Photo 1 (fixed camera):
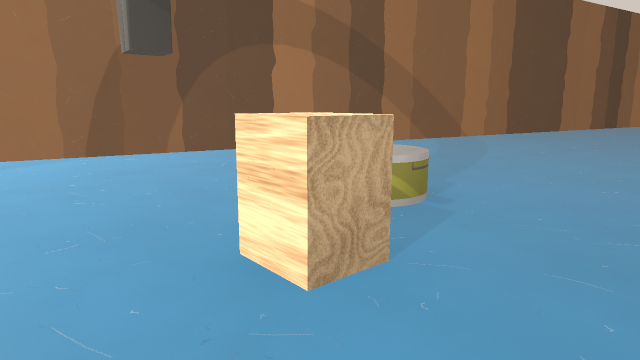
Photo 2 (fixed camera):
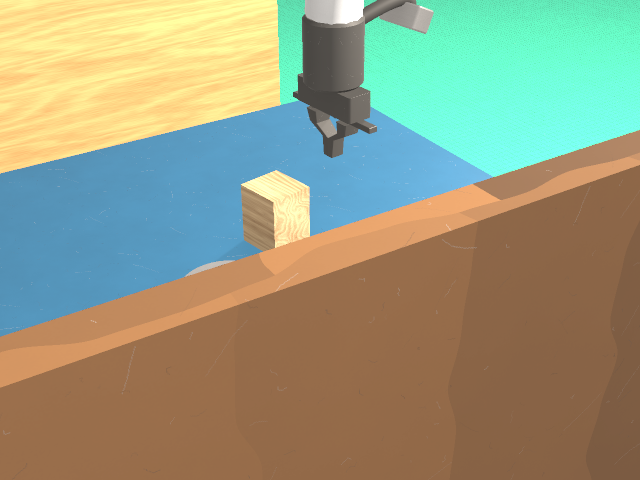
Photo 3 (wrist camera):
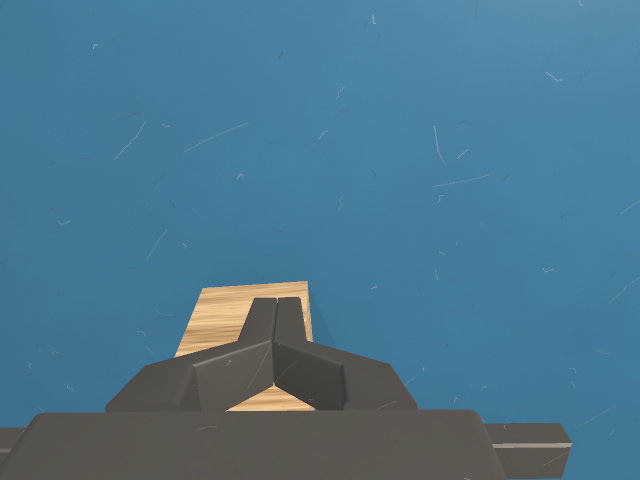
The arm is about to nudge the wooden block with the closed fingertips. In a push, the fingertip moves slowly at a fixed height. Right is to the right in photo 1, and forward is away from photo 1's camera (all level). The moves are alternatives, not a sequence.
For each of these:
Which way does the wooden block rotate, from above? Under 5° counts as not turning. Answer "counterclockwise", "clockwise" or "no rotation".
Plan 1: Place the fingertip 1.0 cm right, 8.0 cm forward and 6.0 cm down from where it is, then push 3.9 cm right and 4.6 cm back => no rotation
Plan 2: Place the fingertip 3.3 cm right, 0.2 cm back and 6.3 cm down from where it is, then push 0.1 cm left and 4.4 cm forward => clockwise
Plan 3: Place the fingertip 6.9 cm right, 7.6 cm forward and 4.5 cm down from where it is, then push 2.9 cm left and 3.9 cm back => counterclockwise
